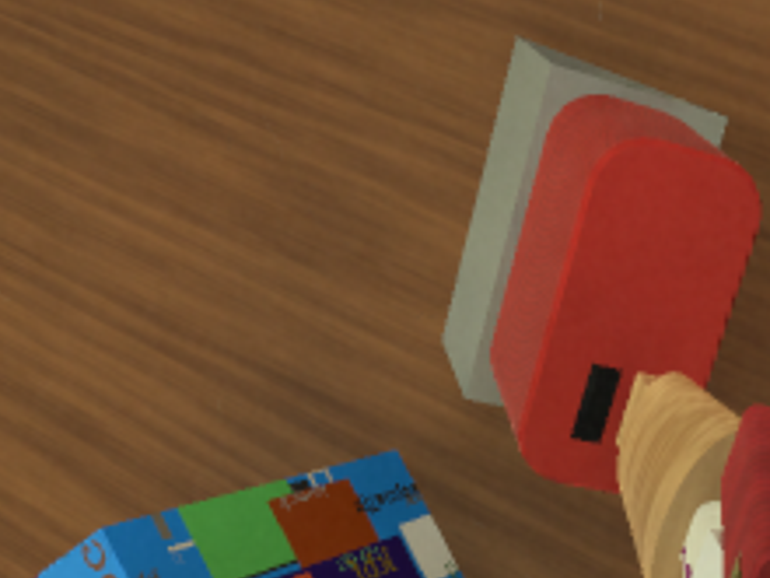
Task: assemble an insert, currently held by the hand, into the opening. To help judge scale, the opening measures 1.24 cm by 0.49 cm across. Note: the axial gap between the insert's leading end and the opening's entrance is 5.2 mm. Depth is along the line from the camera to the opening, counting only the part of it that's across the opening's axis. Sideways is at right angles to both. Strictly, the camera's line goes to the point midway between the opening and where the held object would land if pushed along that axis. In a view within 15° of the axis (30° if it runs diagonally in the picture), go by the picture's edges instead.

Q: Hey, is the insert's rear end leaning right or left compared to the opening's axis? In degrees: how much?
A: 0 degrees
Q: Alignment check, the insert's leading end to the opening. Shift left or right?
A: left
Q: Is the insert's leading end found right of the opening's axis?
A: yes
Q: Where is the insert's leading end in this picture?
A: (638, 408)
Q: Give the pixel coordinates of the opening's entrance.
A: (596, 404)
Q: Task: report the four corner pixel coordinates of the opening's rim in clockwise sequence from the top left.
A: (592, 363), (622, 370), (599, 444), (569, 438)
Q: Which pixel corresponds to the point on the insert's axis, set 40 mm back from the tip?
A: (709, 531)
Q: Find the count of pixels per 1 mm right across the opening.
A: 6.6
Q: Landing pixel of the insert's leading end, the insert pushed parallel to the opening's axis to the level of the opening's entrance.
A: (630, 396)
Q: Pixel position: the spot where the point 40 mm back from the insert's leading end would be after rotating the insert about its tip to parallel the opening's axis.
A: (709, 531)
